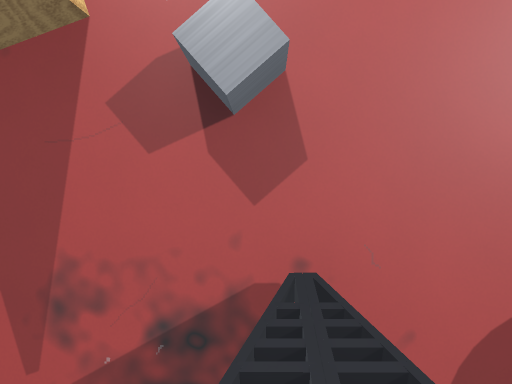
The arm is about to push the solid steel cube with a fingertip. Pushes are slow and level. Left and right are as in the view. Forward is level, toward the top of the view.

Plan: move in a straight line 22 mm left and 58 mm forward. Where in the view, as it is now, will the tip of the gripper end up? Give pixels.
(229, 87)

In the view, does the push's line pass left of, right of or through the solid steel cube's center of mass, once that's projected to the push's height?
Left of it

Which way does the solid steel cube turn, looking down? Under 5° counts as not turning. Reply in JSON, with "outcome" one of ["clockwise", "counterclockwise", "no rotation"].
{"outcome": "clockwise"}
